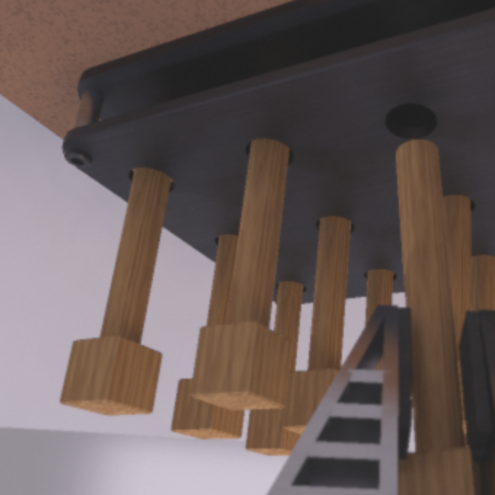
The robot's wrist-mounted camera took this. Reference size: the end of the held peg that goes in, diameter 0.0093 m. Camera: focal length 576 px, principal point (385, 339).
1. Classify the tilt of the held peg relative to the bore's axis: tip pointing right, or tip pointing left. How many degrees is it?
5° left
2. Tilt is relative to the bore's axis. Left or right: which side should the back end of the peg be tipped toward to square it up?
Left
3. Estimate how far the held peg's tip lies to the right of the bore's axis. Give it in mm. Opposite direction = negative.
1.5
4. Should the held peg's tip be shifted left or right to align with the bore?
left
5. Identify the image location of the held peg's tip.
(416, 153)
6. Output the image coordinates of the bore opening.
(411, 122)
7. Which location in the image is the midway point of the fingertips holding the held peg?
(435, 326)
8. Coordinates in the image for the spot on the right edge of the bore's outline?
(437, 122)
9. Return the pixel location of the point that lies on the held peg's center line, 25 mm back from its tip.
(425, 255)
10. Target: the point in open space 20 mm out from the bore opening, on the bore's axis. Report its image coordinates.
(408, 199)
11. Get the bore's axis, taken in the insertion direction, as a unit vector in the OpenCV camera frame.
[0.04, -0.95, 0.32]
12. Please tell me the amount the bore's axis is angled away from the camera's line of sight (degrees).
51
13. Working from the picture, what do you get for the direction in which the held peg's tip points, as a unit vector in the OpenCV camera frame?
[-0.05, -0.95, 0.32]
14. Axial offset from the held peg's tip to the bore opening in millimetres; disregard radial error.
8.2 mm
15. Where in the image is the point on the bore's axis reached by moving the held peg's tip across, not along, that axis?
(410, 153)
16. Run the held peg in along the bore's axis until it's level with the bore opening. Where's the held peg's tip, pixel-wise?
(417, 122)
